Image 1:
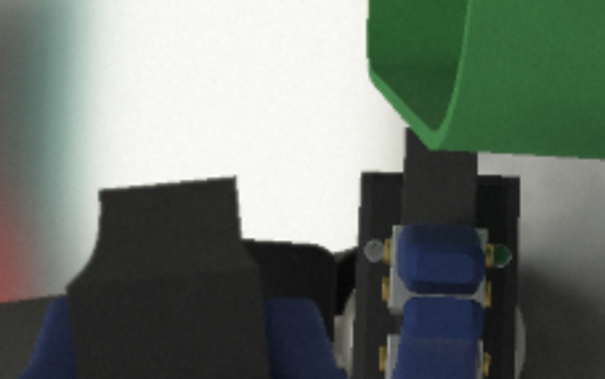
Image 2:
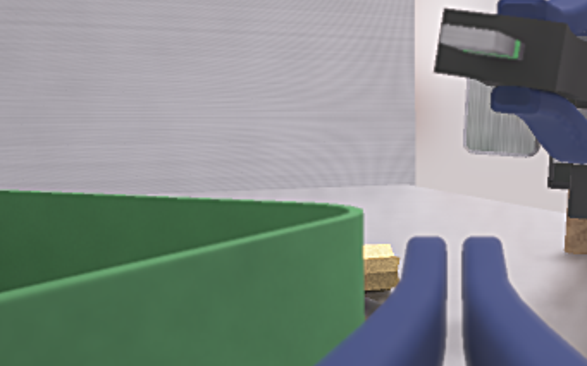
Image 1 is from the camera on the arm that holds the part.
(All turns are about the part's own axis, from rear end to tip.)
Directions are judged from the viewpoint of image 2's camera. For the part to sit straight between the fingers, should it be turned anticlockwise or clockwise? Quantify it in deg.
Anticlockwise, 6°
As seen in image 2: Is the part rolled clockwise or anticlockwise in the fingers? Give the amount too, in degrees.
Clockwise, 6°
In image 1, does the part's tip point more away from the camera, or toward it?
Away
